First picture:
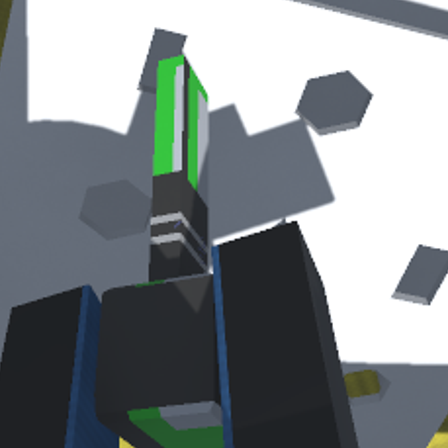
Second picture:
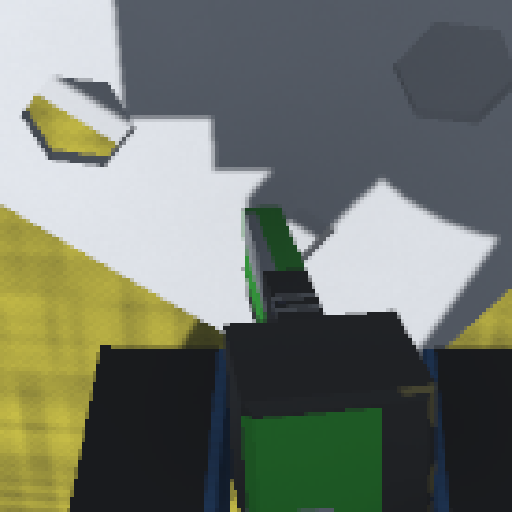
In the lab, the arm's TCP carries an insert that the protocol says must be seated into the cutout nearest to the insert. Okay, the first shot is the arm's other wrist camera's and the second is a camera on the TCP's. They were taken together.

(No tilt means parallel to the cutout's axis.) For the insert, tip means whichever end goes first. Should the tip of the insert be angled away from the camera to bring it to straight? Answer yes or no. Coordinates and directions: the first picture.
yes

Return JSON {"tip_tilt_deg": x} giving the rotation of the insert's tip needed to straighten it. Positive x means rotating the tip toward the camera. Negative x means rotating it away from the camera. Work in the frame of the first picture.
{"tip_tilt_deg": -21}

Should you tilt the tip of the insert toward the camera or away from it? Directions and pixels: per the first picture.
away

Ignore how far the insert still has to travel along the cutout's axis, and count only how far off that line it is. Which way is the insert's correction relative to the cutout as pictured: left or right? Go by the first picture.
Left

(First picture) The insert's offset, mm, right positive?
4.1 mm

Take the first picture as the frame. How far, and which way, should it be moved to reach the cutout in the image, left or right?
4.1 mm left

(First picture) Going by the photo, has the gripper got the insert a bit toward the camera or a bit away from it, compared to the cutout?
A bit away from the camera, 1.4 mm.

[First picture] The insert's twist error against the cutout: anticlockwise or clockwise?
The twist error is anticlockwise.

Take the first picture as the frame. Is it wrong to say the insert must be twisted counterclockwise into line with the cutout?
Yes

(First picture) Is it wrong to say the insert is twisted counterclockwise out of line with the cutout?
No

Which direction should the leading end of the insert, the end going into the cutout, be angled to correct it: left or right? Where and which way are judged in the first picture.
left
